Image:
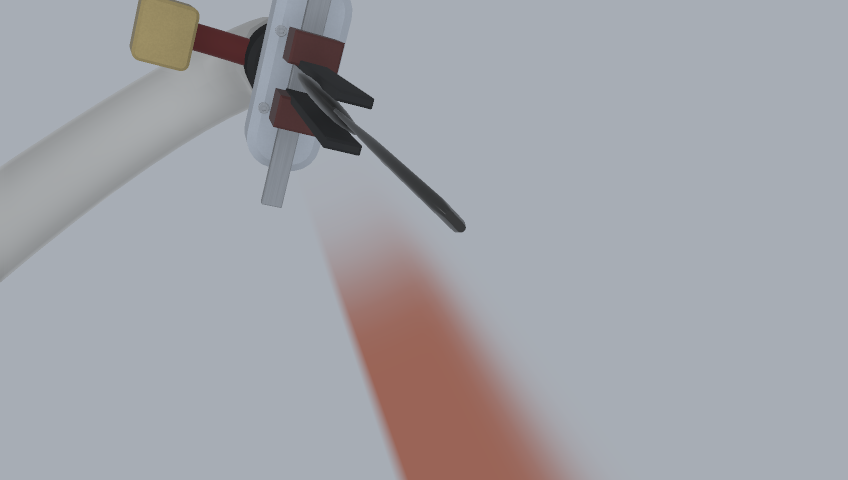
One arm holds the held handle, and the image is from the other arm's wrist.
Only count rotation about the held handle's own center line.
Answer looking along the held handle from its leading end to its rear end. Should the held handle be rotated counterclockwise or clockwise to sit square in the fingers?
Counterclockwise
